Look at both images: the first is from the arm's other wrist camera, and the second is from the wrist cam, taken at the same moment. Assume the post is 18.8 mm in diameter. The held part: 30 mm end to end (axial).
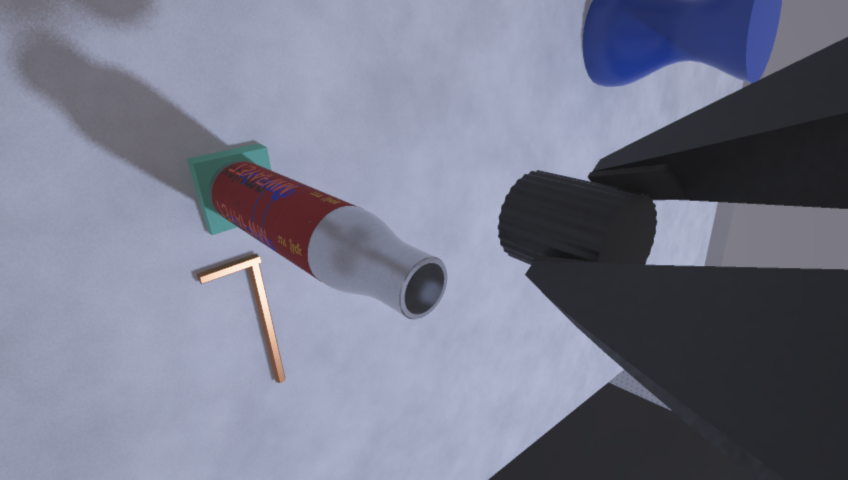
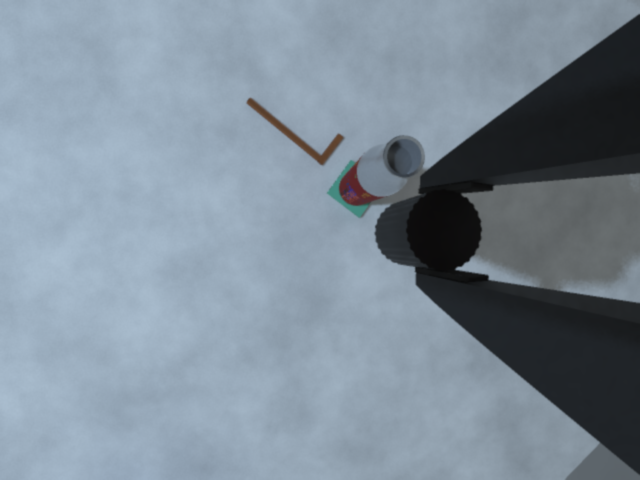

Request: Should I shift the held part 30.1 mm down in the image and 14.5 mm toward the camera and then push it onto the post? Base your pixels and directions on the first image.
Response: Not yet. Swing the held part's rear end 6° away from the camera, pivoting on its leading end. Then make that move, and slide it straight on.
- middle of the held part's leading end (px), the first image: (529, 215)
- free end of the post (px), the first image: (425, 288)
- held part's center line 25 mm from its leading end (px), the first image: (610, 241)
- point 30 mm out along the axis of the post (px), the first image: (513, 335)
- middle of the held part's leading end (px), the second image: (405, 233)
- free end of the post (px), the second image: (404, 156)
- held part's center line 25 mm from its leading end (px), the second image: (437, 230)
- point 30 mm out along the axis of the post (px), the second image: (432, 138)
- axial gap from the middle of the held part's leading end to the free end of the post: 13.1 mm
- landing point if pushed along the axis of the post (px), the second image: (395, 232)
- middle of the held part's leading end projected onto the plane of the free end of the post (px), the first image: (492, 203)
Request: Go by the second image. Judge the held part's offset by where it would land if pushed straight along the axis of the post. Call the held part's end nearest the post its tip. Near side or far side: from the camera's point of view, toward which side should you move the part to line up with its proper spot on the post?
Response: Far side
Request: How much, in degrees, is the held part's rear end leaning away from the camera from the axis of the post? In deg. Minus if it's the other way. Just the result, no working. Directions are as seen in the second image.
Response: 6
